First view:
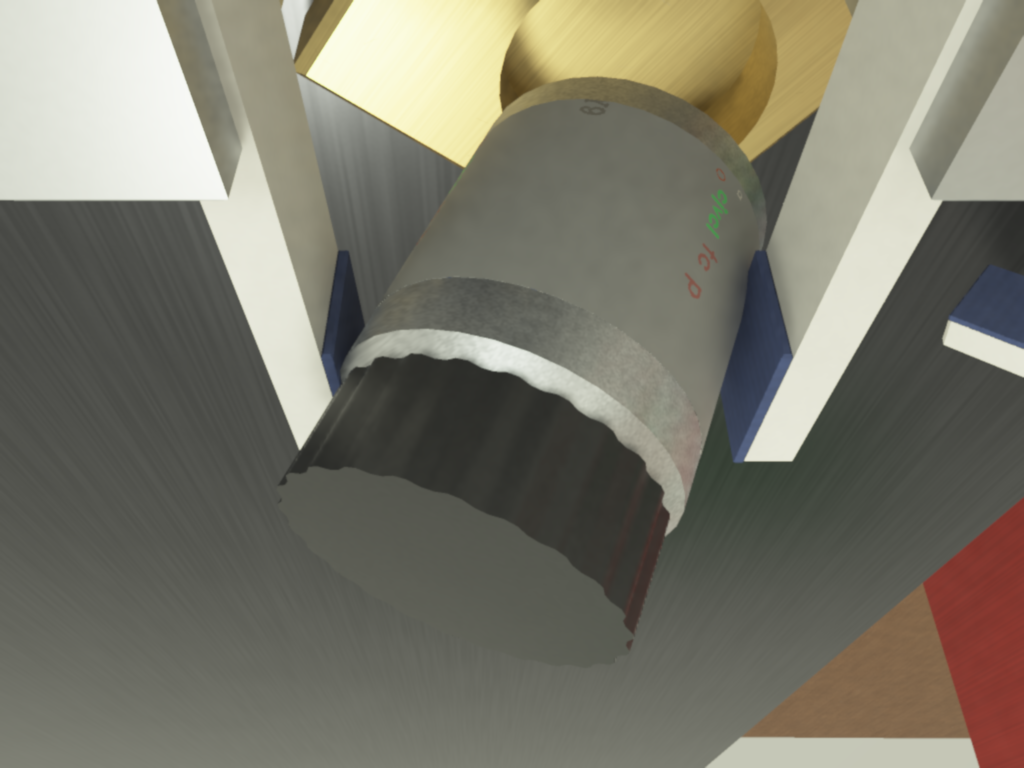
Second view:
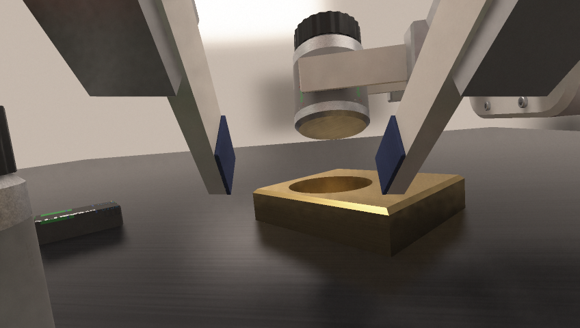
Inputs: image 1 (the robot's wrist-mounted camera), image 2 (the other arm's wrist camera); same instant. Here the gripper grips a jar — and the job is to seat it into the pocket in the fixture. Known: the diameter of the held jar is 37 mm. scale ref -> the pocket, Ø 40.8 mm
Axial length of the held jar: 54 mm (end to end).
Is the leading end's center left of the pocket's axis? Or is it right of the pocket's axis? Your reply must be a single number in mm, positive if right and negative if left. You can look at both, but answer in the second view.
3.1
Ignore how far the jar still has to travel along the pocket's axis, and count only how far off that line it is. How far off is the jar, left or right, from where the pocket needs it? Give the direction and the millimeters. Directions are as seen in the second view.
3.1 mm right
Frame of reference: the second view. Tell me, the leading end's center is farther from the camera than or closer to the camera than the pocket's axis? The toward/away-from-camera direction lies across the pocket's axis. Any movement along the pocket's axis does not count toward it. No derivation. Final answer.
farther
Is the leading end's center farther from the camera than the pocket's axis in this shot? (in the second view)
yes
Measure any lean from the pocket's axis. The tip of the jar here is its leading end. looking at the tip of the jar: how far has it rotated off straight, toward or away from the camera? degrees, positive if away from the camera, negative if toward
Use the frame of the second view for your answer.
-21.6°
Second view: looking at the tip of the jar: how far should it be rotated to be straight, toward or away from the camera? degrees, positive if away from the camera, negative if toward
+21.6°
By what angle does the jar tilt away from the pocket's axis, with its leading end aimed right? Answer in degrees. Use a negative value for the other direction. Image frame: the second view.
-1.1
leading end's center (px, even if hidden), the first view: [620, 198]
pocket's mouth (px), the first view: [635, 90]
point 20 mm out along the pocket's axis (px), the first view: [649, 181]
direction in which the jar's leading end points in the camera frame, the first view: [0.37, -0.76, 0.53]
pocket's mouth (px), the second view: [329, 183]
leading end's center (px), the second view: [332, 129]
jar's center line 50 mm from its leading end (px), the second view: [326, 41]
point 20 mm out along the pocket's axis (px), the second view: [326, 143]
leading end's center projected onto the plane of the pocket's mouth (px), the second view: [335, 181]
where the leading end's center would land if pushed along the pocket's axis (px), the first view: [605, 73]
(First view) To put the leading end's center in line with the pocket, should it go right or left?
right
